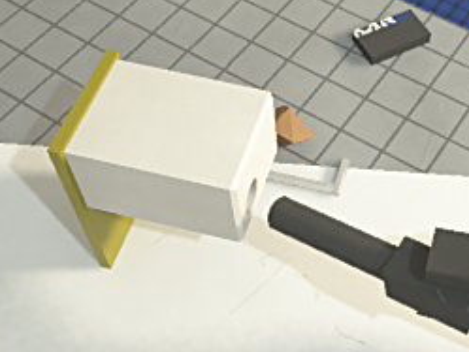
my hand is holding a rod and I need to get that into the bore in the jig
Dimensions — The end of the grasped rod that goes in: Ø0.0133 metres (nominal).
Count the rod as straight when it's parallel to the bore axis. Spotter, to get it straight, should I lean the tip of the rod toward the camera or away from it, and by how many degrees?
Toward the camera, 15°

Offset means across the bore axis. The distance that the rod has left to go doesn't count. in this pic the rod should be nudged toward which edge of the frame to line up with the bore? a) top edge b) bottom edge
a

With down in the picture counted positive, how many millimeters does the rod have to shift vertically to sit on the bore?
-4 mm

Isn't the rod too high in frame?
No

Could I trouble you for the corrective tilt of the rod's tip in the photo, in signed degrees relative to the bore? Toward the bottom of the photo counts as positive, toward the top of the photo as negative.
+10°
